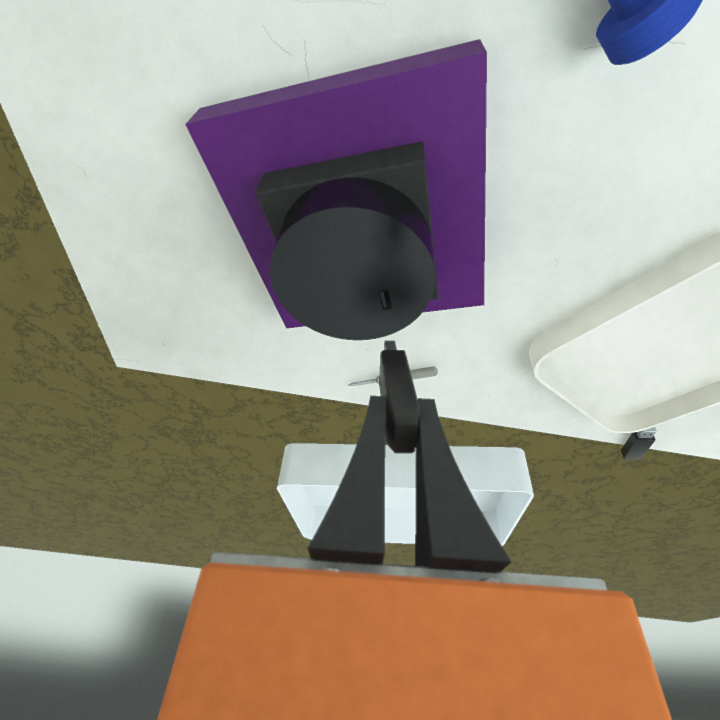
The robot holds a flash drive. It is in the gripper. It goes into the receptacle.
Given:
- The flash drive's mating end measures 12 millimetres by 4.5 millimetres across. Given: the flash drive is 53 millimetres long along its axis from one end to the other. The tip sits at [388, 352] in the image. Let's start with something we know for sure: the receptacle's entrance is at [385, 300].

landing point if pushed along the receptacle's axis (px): [390, 300]

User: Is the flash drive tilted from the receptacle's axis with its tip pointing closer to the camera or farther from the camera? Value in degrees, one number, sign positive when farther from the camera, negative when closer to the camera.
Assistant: 17.2
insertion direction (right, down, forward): [0.06, -0.76, 0.65]
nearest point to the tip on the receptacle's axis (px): [383, 352]
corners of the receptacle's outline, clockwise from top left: [378, 291], [388, 289], [392, 309], [382, 310]

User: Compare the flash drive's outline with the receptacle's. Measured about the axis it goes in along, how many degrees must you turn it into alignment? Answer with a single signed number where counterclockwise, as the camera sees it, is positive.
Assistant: +12.9 degrees

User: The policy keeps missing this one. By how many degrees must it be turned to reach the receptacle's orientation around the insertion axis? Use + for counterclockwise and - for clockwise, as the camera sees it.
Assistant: 12.9°
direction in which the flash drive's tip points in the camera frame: [-0.04, -0.53, 0.85]

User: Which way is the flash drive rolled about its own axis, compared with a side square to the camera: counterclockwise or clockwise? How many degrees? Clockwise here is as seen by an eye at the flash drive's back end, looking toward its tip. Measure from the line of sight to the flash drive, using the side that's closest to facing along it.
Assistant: 11.9 degrees clockwise

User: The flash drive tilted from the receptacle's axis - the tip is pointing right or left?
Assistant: left

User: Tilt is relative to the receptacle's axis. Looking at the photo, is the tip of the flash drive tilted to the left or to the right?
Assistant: To the left.
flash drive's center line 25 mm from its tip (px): [395, 387]
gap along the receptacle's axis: 33.1 mm
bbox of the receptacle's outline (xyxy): [378, 289, 392, 310]
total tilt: 18.2 degrees
